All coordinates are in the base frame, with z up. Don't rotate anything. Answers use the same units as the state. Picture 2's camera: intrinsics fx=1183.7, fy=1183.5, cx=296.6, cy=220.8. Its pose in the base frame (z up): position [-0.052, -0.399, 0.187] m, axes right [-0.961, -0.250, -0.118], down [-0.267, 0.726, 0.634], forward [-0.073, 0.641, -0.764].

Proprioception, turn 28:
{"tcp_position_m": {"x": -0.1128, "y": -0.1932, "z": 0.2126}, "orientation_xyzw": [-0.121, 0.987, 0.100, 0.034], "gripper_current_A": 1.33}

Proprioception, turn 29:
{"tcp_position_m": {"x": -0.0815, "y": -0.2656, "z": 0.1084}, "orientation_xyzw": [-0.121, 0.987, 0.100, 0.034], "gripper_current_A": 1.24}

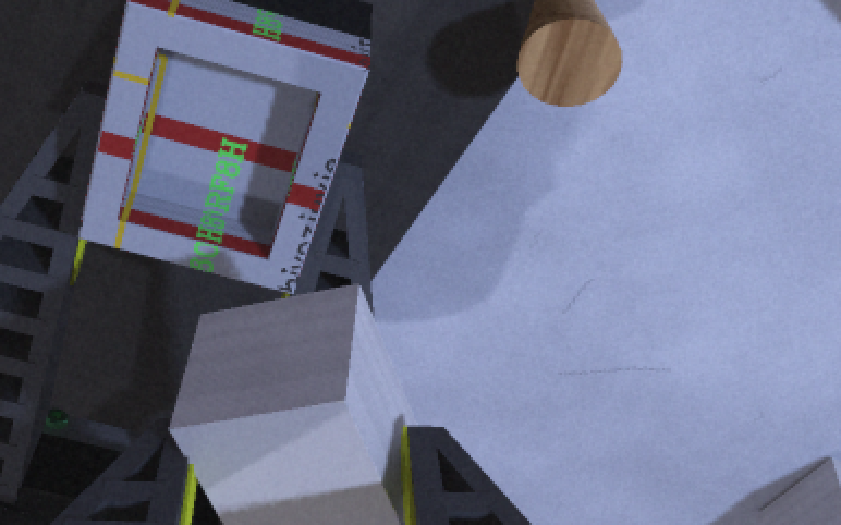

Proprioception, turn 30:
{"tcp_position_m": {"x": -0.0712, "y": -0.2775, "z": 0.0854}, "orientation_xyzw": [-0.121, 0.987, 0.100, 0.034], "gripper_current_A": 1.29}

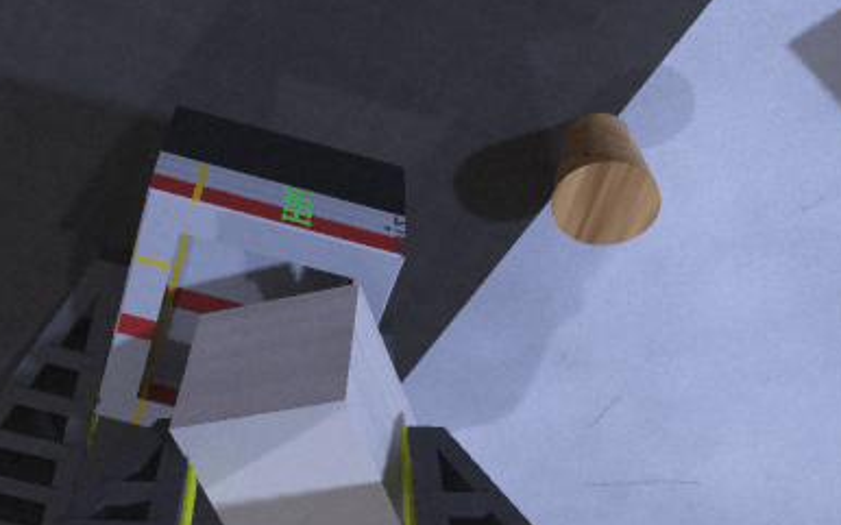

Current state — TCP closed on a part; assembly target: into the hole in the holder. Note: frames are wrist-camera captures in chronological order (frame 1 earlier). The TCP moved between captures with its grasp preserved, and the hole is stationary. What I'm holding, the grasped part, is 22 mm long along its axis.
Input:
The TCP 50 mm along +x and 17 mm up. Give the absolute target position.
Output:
{"x": -0.0212, "y": -0.2775, "z": 0.1024}
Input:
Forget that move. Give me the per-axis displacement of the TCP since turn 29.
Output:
{"x": 0.0103, "y": -0.0119, "z": -0.0230}
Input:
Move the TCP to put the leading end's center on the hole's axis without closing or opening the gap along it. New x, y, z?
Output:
{"x": -0.0601, "y": -0.2788, "z": 0.0854}
